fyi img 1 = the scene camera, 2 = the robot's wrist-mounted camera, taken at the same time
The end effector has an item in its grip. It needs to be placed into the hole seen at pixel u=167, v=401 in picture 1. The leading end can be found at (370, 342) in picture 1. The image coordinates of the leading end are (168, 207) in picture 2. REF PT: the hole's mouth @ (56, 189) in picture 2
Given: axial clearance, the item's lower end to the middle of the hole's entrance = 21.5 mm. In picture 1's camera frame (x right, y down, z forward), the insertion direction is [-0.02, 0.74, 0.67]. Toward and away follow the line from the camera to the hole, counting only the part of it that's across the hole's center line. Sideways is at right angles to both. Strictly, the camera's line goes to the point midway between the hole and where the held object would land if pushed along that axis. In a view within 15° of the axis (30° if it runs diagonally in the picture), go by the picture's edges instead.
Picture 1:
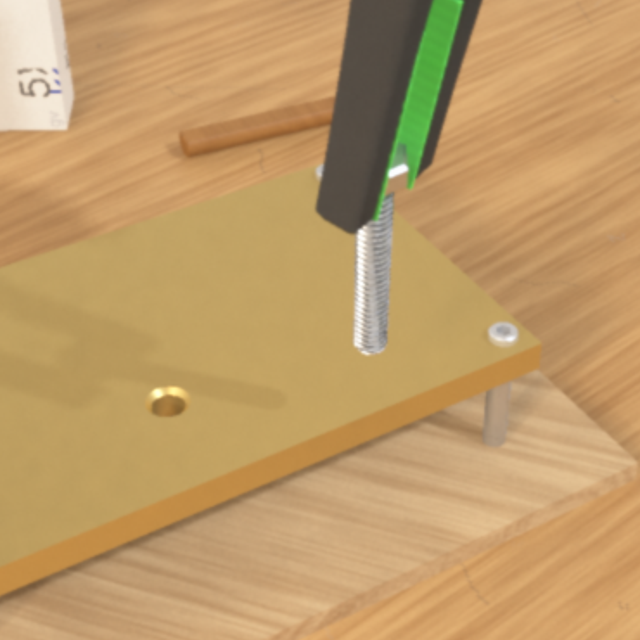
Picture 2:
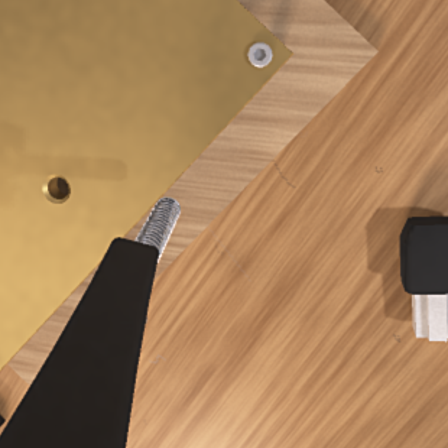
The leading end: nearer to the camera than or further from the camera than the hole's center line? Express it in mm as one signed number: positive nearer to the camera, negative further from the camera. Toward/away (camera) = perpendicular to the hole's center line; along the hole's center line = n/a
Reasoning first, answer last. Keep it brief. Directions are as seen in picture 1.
Picture 1: leading end at (370, 342), hole at (167, 401)
Picture 2: leading end at (168, 207), hole at (56, 189)
Let g be the gap along the axis, d the offset away from picture 1's camera, and s the offset to the right in picture 1
s ≈ 36.9 mm
In picture 1 it looks 6.3 mm out along the axis: 0.75 g + 0.66 d - 0.06 s = 6.3
In picture 2 it looks 14.4 mm across the axis (down is positive): -1.0 d + 0.08 s = 14.4
Solving: g = 21.4 mm, d = -11.4 mm
So: +11.4
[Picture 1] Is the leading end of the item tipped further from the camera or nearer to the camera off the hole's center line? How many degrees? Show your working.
Leading end at (370, 342)
20 mm back along its center line: (372, 263)
If it were straight, that would be at (371, 248)
The difference has a component of 12.9 px nearer to the camera
At about 3.64 px/mm, that's 12.9 / 3.64 = 3.5 mm
Its back end leans asin(3.5 / 20) = 10° that way, so its leading end points further from the camera
So: further, 10 deg
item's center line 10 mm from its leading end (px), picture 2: (158, 227)
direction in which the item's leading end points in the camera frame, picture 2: [0.13, -0.36, 0.93]
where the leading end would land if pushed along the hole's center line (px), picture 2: (191, 187)
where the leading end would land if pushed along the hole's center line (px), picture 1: (369, 433)
